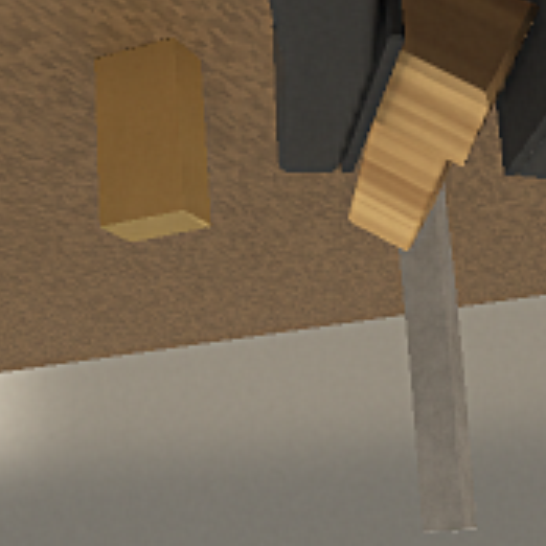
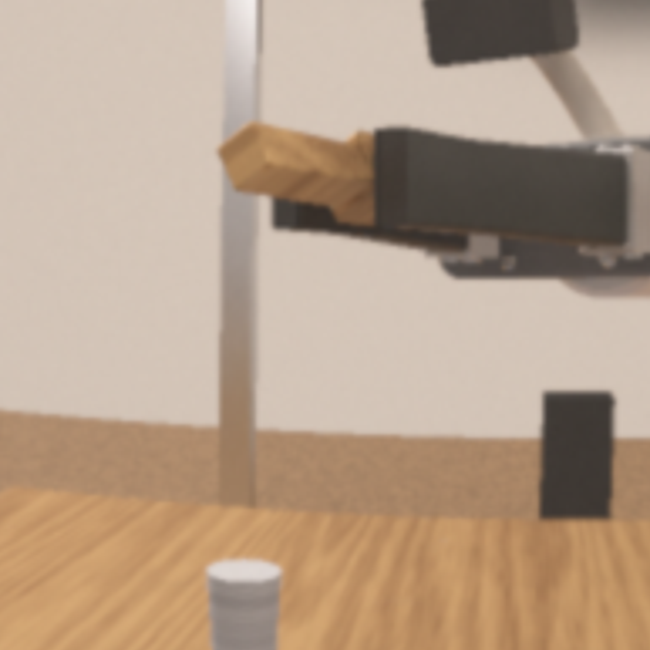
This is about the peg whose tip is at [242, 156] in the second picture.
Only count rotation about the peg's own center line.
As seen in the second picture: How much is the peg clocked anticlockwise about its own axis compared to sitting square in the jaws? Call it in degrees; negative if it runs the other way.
30.4
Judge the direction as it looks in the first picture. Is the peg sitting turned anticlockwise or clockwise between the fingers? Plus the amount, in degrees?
Clockwise, 30.4 deg
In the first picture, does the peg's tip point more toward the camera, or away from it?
Away
